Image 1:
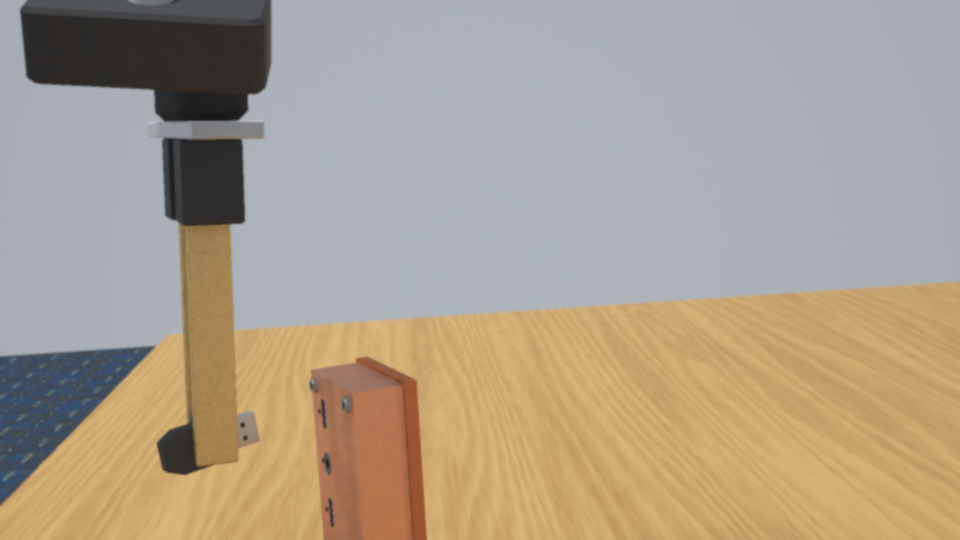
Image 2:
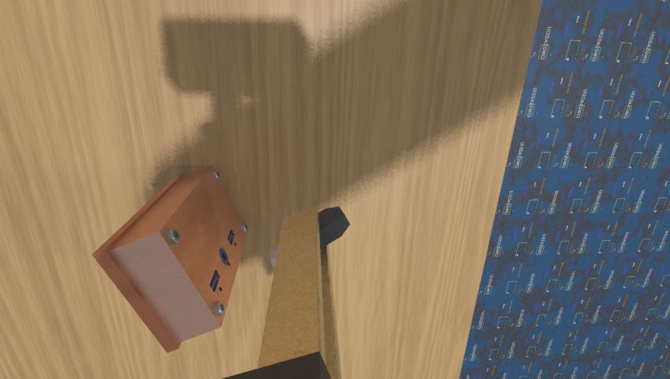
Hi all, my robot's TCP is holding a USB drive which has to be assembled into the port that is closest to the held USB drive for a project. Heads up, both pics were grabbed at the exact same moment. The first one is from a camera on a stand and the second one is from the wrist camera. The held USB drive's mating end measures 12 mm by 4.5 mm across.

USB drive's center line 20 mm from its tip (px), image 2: (310, 235)
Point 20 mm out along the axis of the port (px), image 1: (275, 422)
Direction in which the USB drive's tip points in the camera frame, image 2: [-0.86, 0.51, -0.04]
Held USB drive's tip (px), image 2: (272, 258)
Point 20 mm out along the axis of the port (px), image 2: (255, 265)
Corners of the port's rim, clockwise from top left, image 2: (215, 268), (220, 276), (214, 293), (209, 285)
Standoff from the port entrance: 28.2 mm
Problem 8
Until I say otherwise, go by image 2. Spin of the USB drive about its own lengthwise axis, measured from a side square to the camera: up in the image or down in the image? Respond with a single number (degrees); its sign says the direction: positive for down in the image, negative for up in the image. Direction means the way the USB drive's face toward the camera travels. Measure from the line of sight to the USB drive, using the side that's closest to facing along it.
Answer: 26
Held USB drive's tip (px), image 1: (255, 425)
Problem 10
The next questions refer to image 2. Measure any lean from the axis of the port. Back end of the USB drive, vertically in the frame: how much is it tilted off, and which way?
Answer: 10°, up
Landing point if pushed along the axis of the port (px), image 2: (214, 280)
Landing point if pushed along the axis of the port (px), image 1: (323, 414)
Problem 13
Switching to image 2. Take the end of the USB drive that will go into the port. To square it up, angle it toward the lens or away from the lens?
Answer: Away from the lens
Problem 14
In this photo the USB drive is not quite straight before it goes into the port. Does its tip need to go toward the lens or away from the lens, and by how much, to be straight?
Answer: Away from the lens, 2°
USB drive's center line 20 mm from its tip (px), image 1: (207, 442)
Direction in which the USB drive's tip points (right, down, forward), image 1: [0.82, -0.24, 0.52]
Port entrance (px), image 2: (214, 280)
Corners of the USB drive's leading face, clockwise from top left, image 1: (249, 410), (254, 412), (260, 441), (255, 439)
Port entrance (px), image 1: (323, 414)
